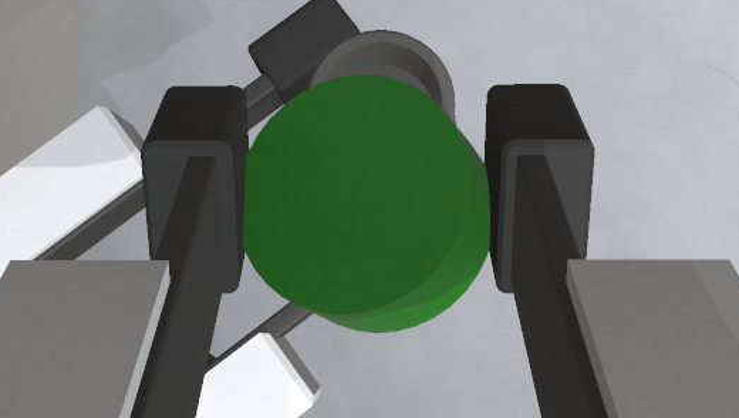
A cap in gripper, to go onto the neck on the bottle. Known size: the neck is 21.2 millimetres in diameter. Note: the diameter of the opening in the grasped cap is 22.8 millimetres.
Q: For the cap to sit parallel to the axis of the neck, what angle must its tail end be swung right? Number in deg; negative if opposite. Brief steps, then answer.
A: Leading end at [383, 218]
10 mm back along its center line: [355, 195]
If it were straight, that would be at [384, 210]
The difference has a component of 29.2 px left
At about 9.03 px/mm, that's 29.2 / 9.03 = 3.2 mm
Its tail end leans asin(3.2 / 10) = 19° that way, so its leading end points right
So: 19

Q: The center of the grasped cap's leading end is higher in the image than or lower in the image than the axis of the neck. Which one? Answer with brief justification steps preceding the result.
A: Leading end at [383, 218], neck at [380, 101]
Gap along the axis ≈ 22.1 mm
Pushed straight on, it lands at [382, 231]
Its miss has a component of 129.7 px down in the image
Scale that way ≈ 7.1 px/mm
Offset = 129.7 / 7.1 = 18.3 mm
So: lower

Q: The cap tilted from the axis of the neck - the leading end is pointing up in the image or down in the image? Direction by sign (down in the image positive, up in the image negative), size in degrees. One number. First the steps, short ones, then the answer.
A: Leading end at [383, 218]
10 mm back along its center line: [355, 195]
If it were straight, that would be at [384, 210]
The difference has a component of 15.8 px up in the image
At about 9.04 px/mm, that's 15.8 / 9.04 = 1.7 mm
Its tail end leans asin(1.7 / 10) = 10° that way, so its leading end points down in the image
So: 10
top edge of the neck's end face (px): [380, 32]
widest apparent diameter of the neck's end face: 143 px
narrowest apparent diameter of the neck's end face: 139 px
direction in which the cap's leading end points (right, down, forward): [0.35, 0.36, 0.87]
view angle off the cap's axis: 24°
